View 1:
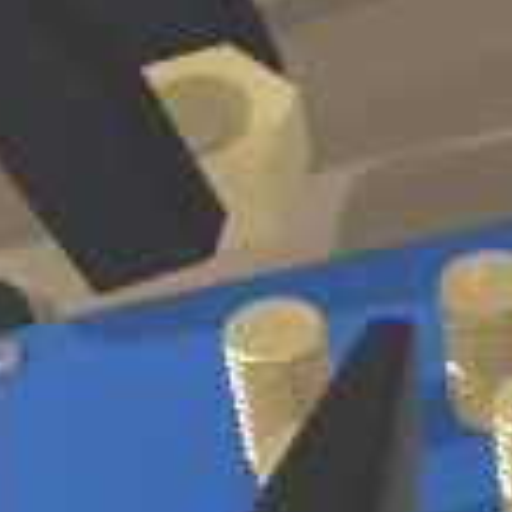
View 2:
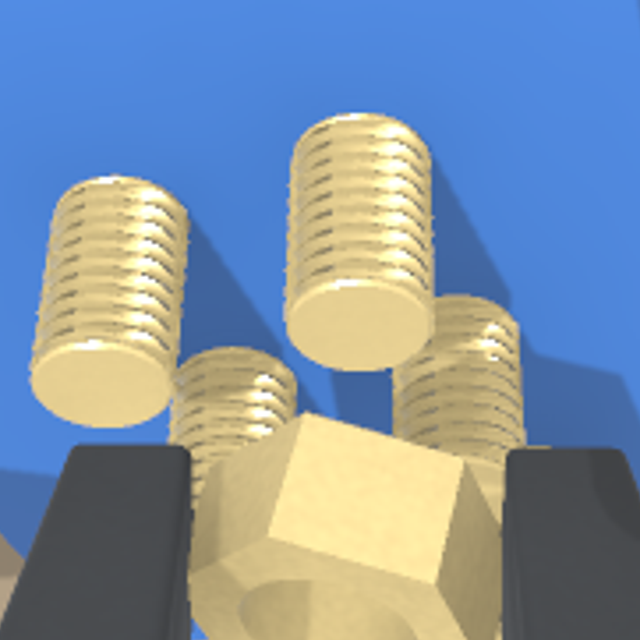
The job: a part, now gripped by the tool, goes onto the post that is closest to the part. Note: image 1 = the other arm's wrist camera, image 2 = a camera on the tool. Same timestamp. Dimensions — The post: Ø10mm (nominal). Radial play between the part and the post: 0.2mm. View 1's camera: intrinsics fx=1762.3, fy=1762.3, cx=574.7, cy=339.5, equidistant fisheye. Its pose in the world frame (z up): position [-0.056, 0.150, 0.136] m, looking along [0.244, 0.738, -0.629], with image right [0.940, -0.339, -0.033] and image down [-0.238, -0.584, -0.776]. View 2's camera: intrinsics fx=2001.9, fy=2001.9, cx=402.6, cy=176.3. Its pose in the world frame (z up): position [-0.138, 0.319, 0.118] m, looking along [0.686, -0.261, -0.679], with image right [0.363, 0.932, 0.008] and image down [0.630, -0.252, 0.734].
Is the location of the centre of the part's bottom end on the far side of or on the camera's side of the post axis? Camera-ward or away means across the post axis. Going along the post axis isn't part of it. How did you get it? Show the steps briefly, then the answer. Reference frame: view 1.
View 1: leading end at (211, 185), post at (272, 327)
View 2: leading end at (362, 505), post at (359, 329)
Let g be the gap along the axis, d the offset away from view 1's camera, and s the offset to the right in view 1
s ≈ -3.2 mm
In view 1 it looks 13.3 mm out along the axis: 0.79 g + 0.61 d + 0.01 s = 13.3
In view 2 it looks 0.3 mm across the axis (right is positive): 0.95 d + 0.3 s = 0.3
Solving: g = 15.9 mm, d = 1.3 mm
Answer: far side
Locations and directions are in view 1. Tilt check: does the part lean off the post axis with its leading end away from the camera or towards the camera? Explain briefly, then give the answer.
If it were straight, the part would be seen about 57° from end-on
It's seen about 45° from end-on
Its tail end leans 57 - 45 = 12° towards the camera, so its leading end points away from the camera
Answer: away
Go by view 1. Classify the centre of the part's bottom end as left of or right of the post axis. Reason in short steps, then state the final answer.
Leading end at (211, 185), post at (272, 327)
Gap along the axis ≈ 15.8 mm
Pushed straight on, it lands at (237, 325)
Its miss has a component of 34.1 px left
Scale that way ≈ 10.68 px/mm
Offset = 34.1 / 10.68 = 3.2 mm
Answer: left
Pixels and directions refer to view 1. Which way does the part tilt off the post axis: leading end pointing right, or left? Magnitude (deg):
right, 3°
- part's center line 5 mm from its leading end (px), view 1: (200, 145)
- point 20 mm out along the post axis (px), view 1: (241, 146)
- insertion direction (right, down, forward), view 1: [0.03, 0.78, 0.63]
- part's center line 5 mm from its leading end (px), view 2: (343, 578)
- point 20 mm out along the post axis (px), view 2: (357, 598)
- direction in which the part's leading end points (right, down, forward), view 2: [0.21, -0.72, 0.66]
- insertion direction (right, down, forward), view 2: [-0.01, -0.73, 0.68]
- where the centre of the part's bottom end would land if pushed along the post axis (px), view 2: (364, 296)
